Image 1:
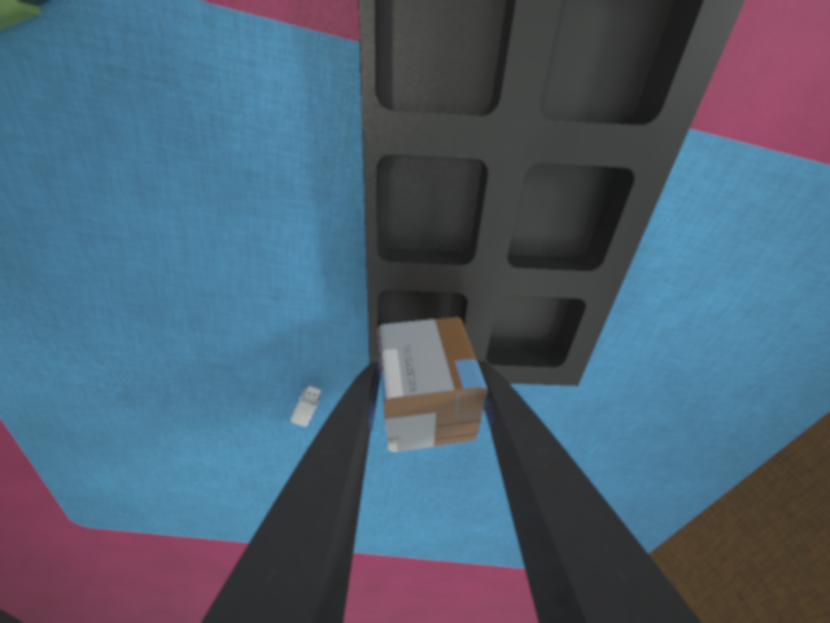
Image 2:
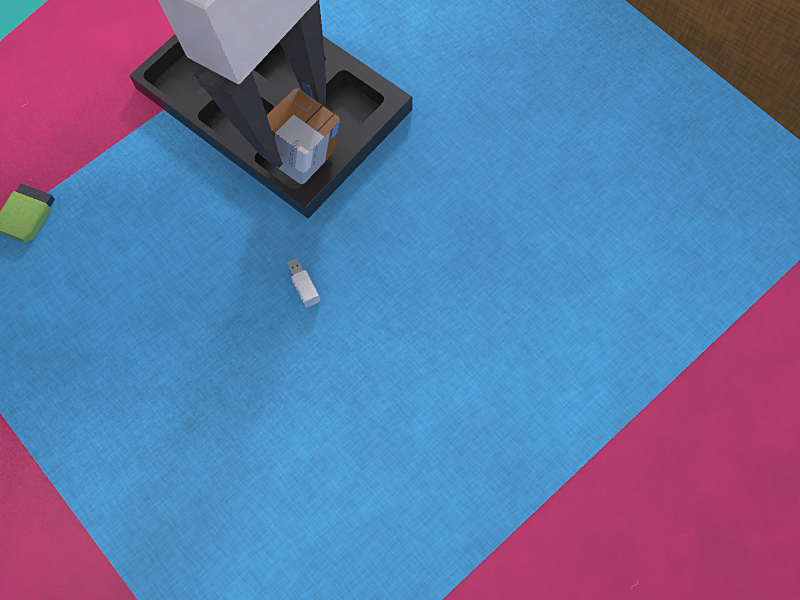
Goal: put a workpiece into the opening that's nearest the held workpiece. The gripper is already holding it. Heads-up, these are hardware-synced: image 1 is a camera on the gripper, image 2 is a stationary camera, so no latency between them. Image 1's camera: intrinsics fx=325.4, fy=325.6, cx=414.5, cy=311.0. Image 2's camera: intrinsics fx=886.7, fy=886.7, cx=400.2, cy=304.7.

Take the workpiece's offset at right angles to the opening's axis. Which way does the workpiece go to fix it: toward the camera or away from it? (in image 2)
Away from the camera, 5.1 mm.
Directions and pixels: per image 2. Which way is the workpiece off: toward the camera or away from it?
Toward the camera, 5.1 mm.
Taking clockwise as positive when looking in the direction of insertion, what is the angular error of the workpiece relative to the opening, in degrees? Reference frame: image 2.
-4°
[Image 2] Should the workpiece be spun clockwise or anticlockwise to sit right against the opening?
clockwise
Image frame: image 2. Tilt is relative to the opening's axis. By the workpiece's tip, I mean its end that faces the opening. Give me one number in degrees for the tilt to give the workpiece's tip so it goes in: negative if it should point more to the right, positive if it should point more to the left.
-11°
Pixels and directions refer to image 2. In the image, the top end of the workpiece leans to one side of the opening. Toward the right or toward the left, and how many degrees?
Toward the right, 11°
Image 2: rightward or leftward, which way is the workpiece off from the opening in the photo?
rightward
